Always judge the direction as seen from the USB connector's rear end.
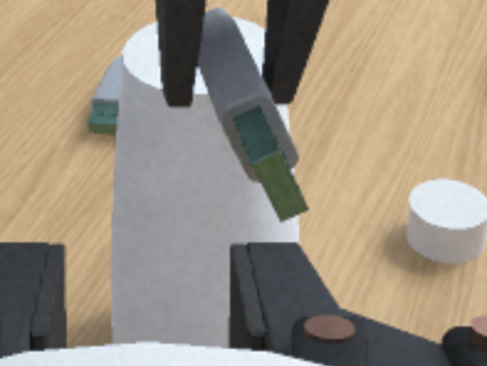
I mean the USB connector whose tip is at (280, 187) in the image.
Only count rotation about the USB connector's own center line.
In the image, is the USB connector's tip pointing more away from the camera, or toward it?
Toward

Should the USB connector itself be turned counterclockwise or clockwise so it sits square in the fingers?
Counterclockwise
